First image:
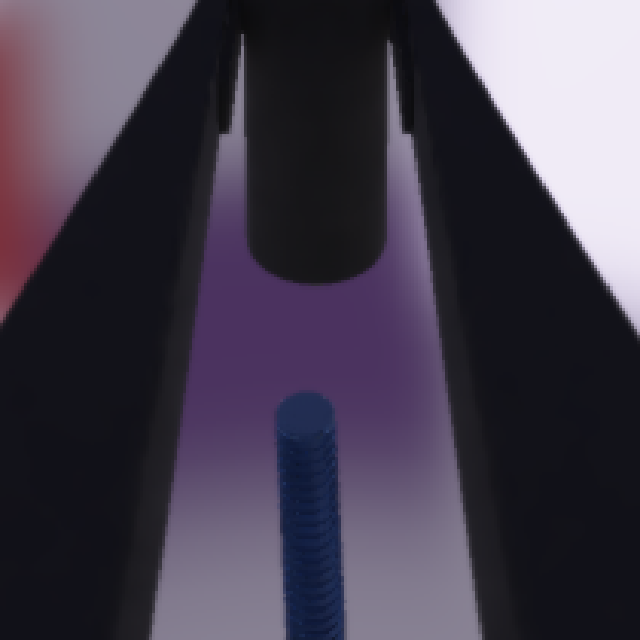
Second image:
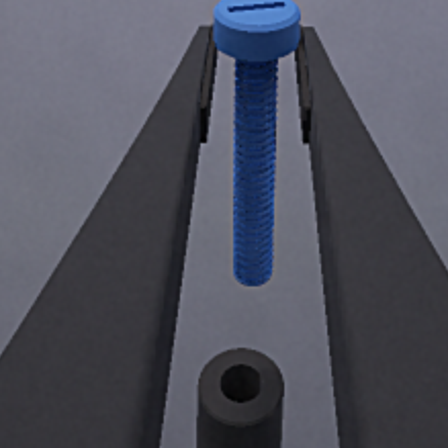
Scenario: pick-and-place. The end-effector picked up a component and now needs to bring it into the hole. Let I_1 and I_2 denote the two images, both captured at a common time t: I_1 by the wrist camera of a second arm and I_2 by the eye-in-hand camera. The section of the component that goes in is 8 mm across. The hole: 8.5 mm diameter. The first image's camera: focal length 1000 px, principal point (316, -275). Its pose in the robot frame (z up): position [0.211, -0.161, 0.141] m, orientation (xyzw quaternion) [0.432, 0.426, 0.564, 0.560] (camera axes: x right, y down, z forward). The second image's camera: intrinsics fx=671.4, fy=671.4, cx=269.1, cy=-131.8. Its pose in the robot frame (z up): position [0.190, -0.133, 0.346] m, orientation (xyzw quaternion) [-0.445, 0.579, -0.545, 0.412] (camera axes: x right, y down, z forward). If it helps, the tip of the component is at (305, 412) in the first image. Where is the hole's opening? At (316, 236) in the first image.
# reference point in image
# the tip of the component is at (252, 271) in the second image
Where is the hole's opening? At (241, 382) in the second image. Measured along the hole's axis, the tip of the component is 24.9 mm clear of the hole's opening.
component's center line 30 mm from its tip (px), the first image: (315, 626)
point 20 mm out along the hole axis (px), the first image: (316, 376)
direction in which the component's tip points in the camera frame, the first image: [-0.04, -0.99, -0.09]
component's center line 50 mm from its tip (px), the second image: (256, 38)
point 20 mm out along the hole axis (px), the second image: (244, 293)
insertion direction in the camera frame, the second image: [-0.04, 0.99, 0.14]
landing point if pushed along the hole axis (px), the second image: (248, 383)
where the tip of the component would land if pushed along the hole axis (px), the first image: (304, 239)
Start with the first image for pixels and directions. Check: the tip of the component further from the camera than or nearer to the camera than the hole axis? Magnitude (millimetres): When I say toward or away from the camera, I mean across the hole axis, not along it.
nearer, 0.4 mm
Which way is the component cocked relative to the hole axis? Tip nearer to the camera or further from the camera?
further
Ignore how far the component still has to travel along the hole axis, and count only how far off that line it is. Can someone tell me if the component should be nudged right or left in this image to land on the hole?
It should be nudged right.
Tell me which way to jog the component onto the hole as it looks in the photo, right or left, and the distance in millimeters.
Right, 1.4 millimeters
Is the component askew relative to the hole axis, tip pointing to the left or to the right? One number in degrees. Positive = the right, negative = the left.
-3
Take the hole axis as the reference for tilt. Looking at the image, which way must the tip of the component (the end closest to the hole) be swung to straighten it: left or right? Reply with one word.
right
